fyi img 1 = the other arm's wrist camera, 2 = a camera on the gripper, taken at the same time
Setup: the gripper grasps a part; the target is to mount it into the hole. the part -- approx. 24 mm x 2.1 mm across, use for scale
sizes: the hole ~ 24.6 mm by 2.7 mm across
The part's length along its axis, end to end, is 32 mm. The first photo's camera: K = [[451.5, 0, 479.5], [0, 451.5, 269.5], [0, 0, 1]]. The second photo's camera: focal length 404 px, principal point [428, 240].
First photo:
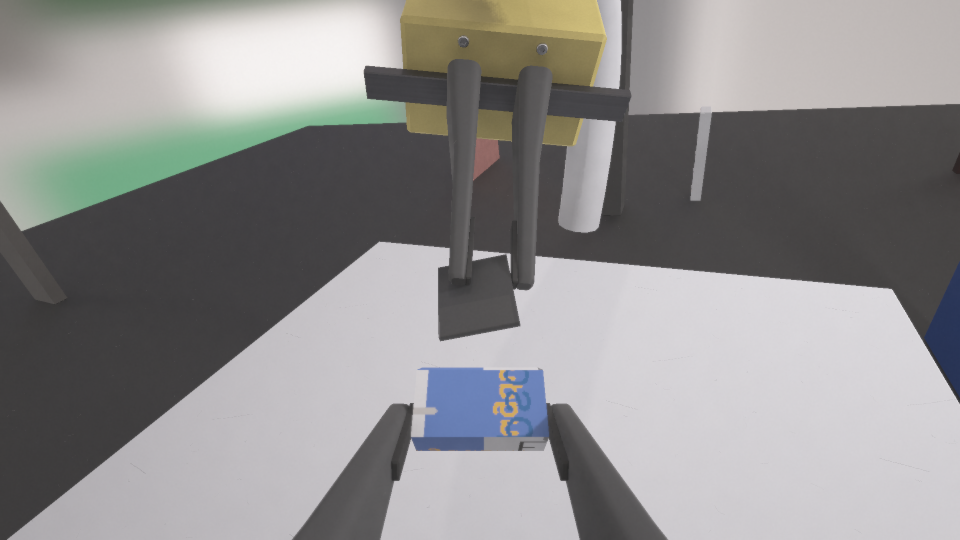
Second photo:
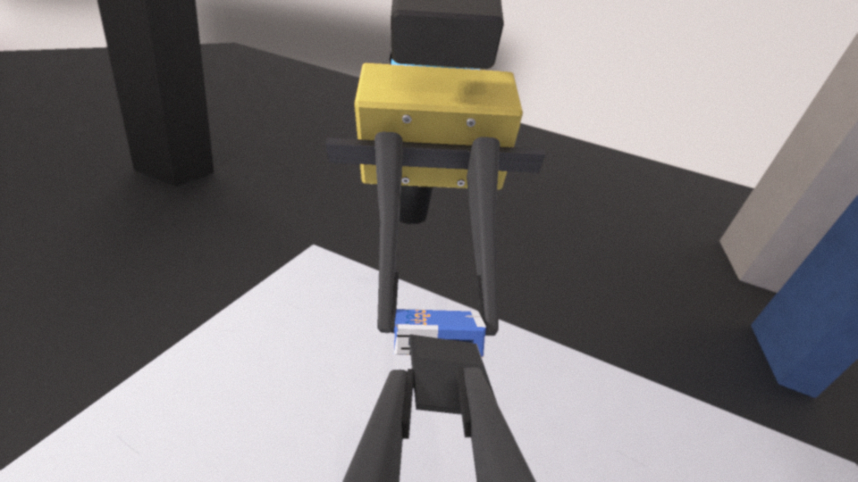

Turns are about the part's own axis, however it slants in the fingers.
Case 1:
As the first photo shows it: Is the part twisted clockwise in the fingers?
No
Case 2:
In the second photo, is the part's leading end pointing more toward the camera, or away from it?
Away
